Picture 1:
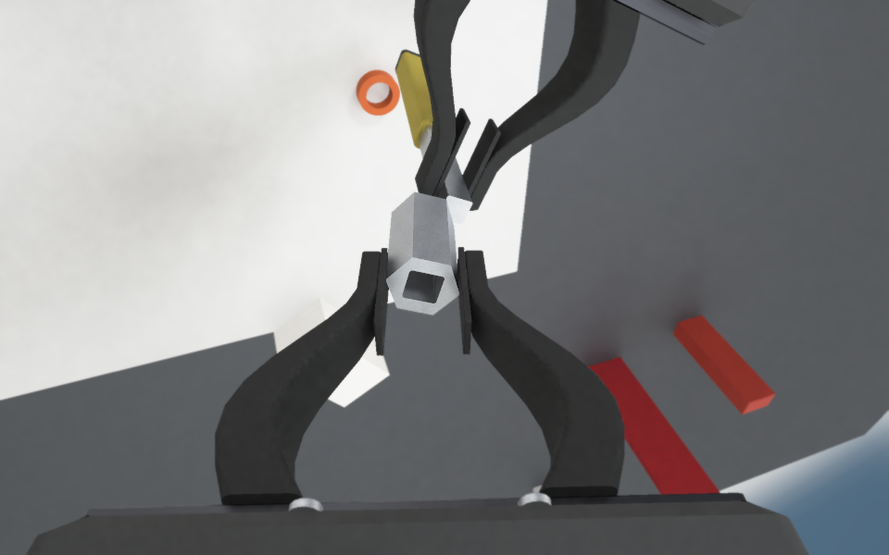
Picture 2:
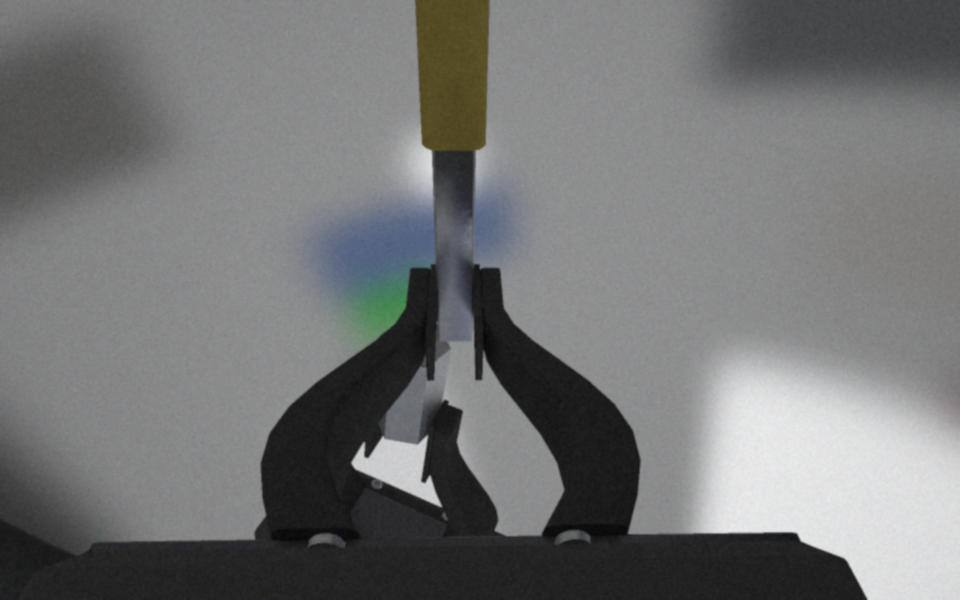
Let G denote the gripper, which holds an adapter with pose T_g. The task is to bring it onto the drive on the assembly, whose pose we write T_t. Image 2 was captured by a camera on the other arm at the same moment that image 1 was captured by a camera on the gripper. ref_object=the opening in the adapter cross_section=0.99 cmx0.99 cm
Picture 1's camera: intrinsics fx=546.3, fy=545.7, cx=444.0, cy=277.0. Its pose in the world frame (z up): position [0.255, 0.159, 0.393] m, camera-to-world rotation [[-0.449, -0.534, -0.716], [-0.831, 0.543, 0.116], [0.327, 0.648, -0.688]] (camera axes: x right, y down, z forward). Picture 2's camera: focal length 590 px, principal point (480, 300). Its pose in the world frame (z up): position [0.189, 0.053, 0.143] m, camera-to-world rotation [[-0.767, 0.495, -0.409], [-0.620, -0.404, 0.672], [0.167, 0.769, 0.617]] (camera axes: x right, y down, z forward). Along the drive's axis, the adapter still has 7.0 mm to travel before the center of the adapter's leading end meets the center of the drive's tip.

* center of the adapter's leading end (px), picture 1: (423, 219)
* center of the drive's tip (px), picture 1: (455, 210)
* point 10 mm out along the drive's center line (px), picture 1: (460, 226)
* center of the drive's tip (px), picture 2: (455, 329)
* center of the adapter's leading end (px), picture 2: (415, 341)
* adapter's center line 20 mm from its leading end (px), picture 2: (410, 387)
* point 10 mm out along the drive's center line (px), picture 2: (455, 355)
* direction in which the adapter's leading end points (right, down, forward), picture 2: [0.15, -0.76, -0.64]
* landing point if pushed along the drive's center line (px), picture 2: (413, 323)
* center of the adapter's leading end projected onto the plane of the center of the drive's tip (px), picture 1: (420, 207)
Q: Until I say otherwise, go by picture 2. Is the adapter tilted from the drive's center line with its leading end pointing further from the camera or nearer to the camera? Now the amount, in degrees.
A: 1 deg nearer
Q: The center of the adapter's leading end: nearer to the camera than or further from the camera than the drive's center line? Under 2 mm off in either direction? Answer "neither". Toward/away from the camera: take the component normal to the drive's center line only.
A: further
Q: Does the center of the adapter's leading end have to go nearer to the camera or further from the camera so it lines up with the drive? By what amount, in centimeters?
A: 0.3 cm nearer
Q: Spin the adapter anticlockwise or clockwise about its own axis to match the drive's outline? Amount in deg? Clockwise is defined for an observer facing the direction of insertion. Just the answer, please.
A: 7 deg clockwise
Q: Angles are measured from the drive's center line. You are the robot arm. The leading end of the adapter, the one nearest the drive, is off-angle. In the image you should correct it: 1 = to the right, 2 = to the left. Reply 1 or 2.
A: 2
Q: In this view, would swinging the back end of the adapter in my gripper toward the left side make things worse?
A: Yes
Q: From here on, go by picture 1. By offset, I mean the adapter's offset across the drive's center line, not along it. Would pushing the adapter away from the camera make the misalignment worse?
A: No
